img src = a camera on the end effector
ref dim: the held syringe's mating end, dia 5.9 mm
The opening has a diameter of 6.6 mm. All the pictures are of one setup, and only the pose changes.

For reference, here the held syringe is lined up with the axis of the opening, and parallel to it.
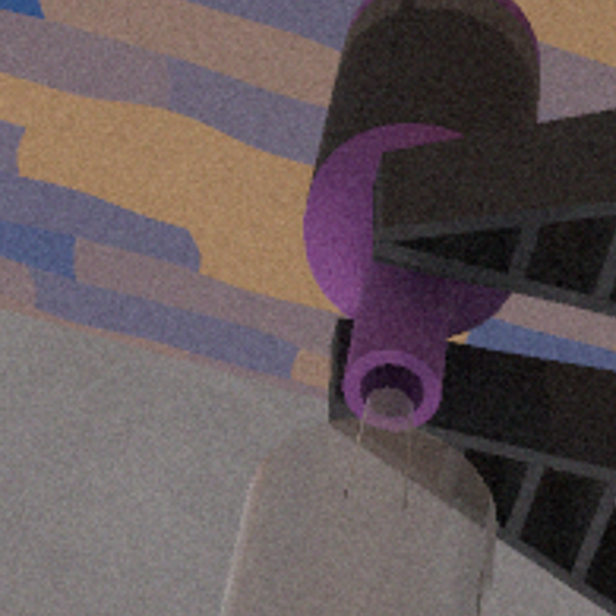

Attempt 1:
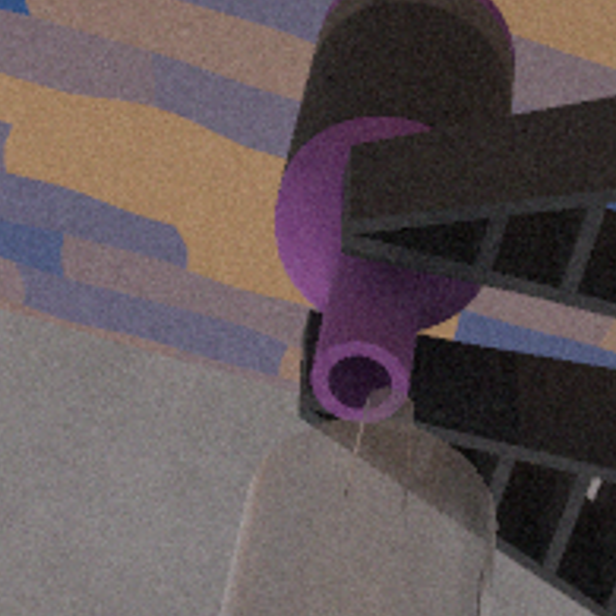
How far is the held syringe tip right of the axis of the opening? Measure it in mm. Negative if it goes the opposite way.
3.3
